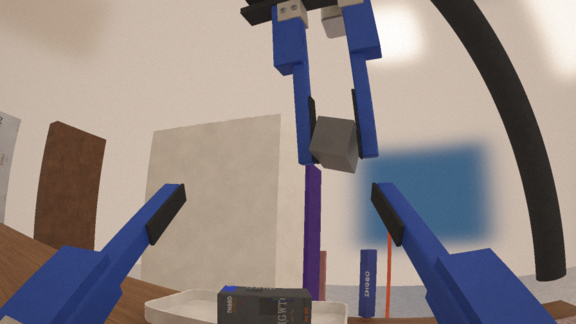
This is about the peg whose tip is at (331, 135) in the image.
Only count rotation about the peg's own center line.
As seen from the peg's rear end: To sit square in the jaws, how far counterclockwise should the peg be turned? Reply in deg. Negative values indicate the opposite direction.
-16
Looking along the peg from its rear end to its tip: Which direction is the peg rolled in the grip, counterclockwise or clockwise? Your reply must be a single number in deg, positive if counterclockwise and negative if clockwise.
16
